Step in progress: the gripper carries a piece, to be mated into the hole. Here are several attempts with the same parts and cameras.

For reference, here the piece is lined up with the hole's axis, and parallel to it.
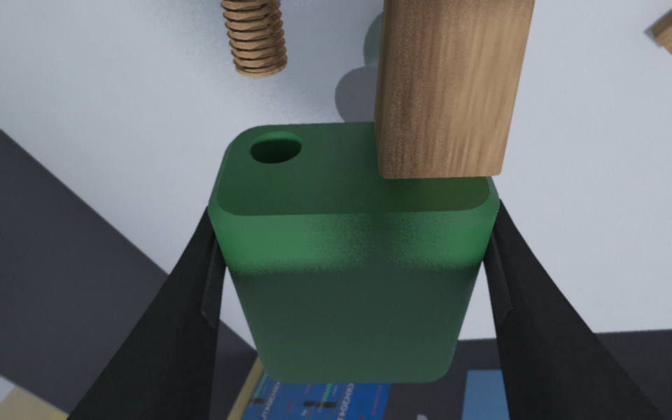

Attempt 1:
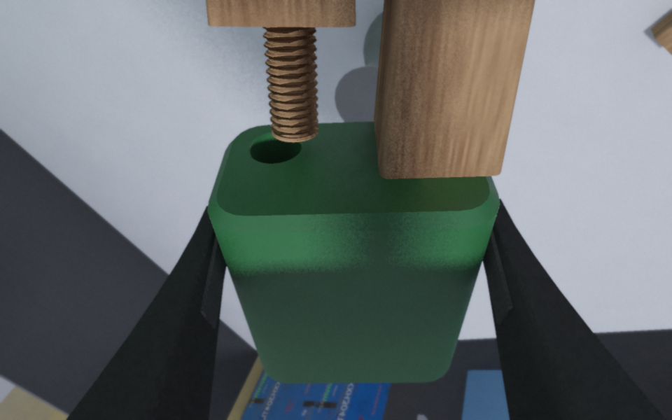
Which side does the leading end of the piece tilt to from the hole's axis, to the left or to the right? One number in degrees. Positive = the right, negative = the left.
-4
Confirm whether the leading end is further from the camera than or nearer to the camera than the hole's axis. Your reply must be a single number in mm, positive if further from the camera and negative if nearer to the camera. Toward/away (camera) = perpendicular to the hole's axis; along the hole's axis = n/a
-0.9
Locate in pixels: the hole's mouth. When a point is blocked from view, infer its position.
(275, 146)
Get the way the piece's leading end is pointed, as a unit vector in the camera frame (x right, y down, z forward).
[0.00, 0.83, 0.56]
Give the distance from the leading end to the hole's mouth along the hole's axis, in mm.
3.4

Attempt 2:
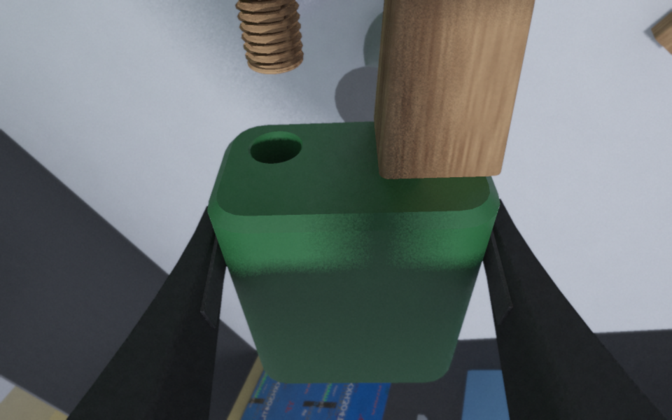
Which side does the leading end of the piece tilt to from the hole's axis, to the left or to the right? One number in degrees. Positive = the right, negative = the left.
0
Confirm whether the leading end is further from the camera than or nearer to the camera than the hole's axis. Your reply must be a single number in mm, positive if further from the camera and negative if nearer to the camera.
-5.2
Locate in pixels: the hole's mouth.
(275, 146)
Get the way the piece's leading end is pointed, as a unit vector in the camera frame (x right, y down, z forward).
[0.04, 0.71, 0.70]
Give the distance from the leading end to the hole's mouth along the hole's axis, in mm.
20.9

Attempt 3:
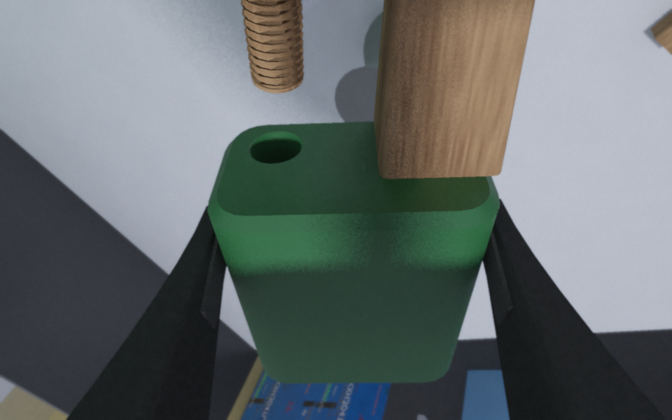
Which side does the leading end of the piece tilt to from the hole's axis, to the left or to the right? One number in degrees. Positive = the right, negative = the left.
-3
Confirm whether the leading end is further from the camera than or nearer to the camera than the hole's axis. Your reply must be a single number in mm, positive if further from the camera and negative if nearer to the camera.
-0.7
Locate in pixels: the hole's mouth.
(275, 146)
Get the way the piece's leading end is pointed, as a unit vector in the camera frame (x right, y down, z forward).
[-0.04, 0.61, 0.79]
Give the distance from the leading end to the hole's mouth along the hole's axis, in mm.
15.7

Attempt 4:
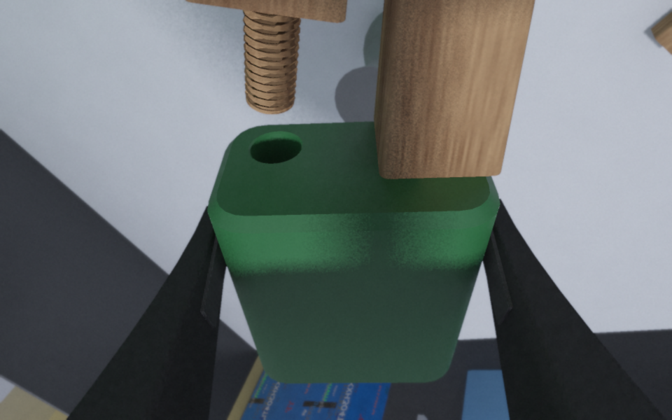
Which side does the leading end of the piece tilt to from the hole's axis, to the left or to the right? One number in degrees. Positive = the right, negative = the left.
-9
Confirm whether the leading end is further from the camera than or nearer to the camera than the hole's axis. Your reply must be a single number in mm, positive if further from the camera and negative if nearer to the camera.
1.5
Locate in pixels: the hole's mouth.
(275, 146)
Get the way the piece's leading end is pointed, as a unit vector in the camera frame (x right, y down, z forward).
[-0.13, 0.65, 0.75]
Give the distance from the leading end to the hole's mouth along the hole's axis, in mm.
10.1

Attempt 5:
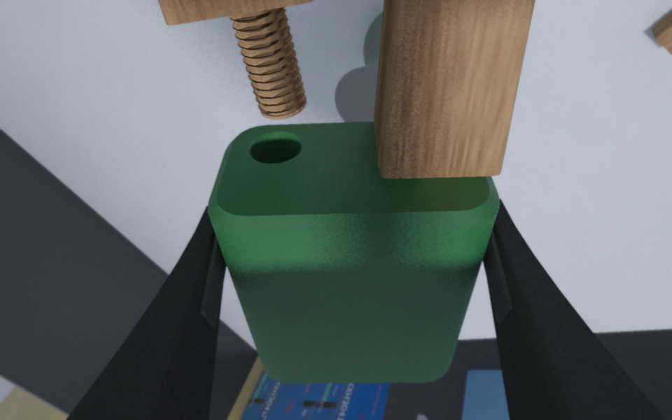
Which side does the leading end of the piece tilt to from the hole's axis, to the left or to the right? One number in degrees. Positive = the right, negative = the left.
7
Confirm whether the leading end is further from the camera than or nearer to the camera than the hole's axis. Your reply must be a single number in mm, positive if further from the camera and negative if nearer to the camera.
1.3
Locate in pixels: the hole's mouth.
(275, 146)
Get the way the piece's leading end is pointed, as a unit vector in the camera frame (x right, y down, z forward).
[0.16, 0.70, 0.70]
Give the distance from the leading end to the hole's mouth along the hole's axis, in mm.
8.4

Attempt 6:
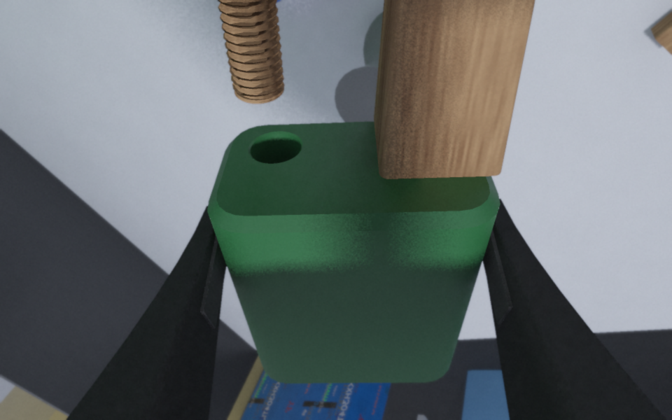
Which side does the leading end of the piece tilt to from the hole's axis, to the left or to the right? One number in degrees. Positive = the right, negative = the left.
-2
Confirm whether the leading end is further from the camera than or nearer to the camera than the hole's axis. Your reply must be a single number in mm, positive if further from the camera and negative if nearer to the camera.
1.0
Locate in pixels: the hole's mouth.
(275, 146)
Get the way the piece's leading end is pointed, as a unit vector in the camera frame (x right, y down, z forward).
[-0.01, 0.68, 0.73]
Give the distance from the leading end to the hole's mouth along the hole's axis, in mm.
12.7

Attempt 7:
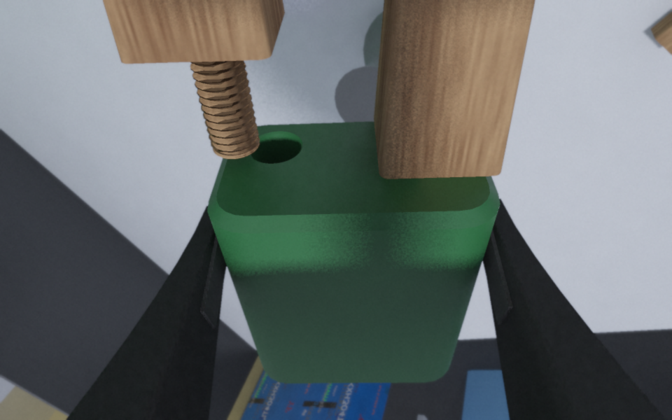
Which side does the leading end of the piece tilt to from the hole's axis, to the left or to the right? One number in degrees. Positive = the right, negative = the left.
-1
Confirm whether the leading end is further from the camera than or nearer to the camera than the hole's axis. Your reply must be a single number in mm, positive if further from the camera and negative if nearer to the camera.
-0.3
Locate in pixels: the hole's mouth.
(275, 146)
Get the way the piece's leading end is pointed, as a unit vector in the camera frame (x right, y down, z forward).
[0.04, 0.74, 0.67]
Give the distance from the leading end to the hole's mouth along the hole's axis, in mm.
2.1
